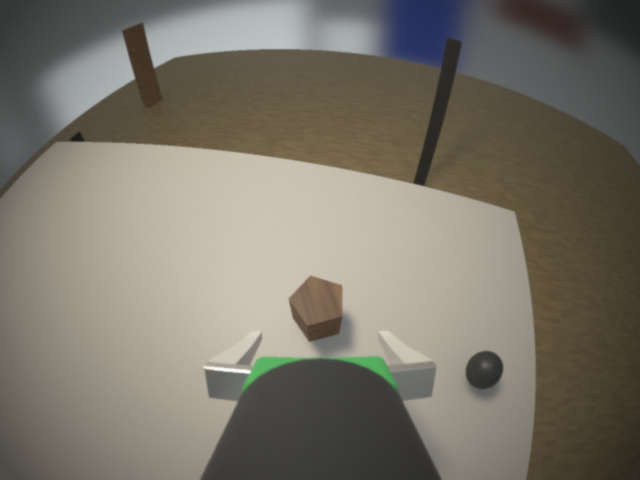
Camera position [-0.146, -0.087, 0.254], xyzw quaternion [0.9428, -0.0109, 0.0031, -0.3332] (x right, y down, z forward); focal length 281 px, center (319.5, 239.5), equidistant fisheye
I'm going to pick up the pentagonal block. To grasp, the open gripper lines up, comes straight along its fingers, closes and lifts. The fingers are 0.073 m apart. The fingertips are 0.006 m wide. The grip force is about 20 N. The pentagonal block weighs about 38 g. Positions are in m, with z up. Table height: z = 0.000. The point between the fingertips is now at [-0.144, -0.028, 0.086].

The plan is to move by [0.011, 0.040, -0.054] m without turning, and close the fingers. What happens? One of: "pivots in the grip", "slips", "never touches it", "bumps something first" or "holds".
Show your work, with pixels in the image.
Open fingertips: [289, 313] and [373, 312]
Their height above the table: 0.031 m
Way in: clear.
The fingers overlap it by 0.017 m from their tips.
Width at the pads: 0.038 m
Once gripped, the pads press on it about 20° from head-on.
Weight: about 38 g
Center of mass: [318, 310]
The pads can hold that.
Answer: holds

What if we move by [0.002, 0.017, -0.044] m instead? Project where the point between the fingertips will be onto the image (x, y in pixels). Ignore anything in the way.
[322, 334]

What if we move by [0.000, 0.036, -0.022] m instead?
[318, 300]

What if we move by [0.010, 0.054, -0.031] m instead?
[331, 286]

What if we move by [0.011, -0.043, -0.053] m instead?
[335, 410]

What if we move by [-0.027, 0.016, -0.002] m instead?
[278, 314]

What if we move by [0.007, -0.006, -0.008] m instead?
[331, 349]

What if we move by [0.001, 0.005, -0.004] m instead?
[321, 331]

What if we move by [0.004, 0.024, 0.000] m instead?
[324, 302]
